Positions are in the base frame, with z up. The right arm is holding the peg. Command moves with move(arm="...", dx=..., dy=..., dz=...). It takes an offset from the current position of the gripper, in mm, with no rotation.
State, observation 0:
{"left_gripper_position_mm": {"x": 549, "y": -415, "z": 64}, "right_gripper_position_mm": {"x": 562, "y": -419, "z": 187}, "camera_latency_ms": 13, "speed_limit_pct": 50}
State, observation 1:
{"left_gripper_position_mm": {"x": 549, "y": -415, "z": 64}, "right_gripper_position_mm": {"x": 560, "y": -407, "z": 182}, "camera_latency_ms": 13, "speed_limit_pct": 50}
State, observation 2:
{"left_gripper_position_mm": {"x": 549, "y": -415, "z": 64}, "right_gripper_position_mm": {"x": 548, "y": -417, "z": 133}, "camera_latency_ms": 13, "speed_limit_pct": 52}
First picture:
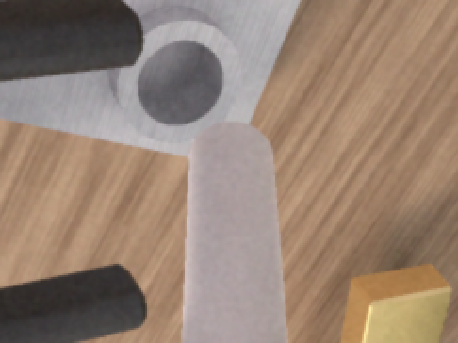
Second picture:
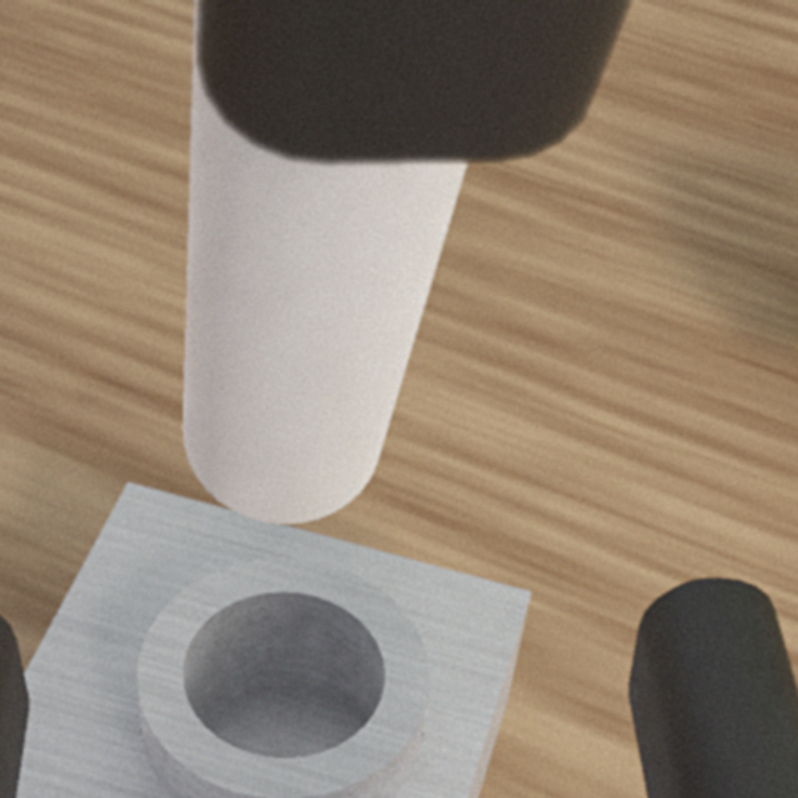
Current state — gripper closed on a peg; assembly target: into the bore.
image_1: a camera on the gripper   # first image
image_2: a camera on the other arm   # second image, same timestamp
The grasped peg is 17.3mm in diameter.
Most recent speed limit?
52%

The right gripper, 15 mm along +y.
move(arm="right", dx=0, dy=15, dz=0)

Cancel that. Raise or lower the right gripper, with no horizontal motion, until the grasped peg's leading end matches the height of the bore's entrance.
move(arm="right", dx=0, dy=0, dz=-35)
